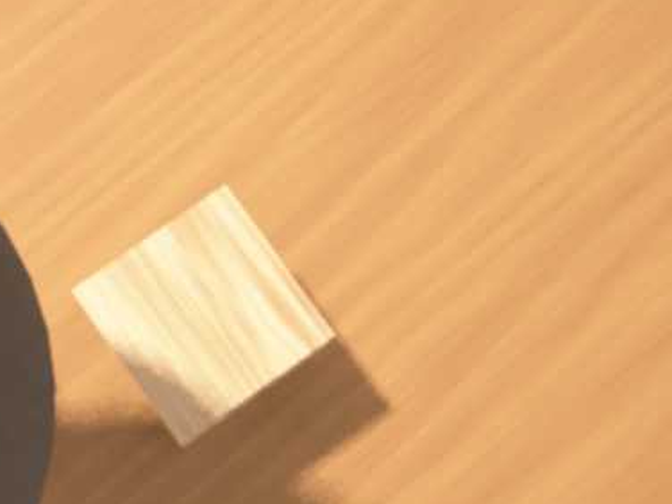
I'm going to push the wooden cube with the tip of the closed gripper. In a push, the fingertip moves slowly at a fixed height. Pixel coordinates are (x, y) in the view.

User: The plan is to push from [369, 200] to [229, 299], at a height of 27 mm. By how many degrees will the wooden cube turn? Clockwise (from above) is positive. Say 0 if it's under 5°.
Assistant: 0

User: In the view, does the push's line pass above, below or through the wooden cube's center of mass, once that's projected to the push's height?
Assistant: Through it

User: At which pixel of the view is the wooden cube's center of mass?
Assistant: [202, 326]

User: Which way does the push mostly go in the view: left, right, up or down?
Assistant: left
